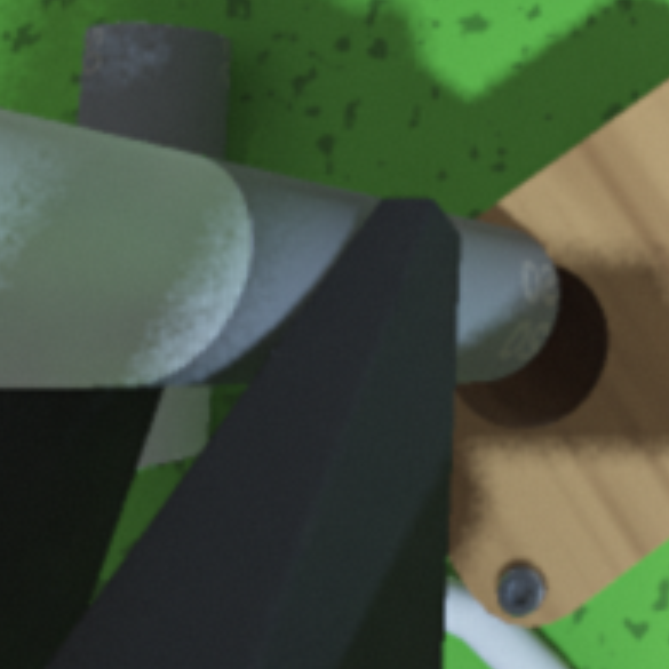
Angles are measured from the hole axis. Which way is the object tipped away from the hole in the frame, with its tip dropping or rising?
dropping
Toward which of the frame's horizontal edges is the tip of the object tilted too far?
Toward the bottom edge
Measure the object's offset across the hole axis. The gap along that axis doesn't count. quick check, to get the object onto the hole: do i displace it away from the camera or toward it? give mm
toward the camera, 3.2 mm
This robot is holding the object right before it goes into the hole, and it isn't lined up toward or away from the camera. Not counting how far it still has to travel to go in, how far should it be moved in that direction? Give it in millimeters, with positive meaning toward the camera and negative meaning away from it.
+3.2 mm
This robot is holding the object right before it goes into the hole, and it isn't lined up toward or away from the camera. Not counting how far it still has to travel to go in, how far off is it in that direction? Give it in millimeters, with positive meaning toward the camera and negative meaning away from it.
-3.2 mm
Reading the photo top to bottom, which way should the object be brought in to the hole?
Toward the bottom
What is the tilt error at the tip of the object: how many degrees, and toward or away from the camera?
7° toward the camera
